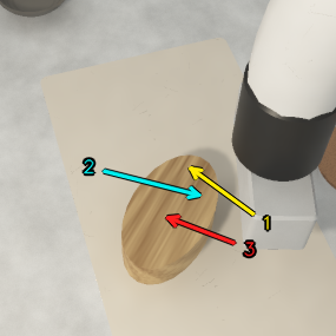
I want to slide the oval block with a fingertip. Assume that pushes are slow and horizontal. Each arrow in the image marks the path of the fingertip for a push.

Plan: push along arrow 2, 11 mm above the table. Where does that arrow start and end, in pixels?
From [104, 171] to [198, 195]

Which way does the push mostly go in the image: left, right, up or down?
right

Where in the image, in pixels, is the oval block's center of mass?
[170, 218]

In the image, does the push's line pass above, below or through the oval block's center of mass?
Above it

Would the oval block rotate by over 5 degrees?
Yes.
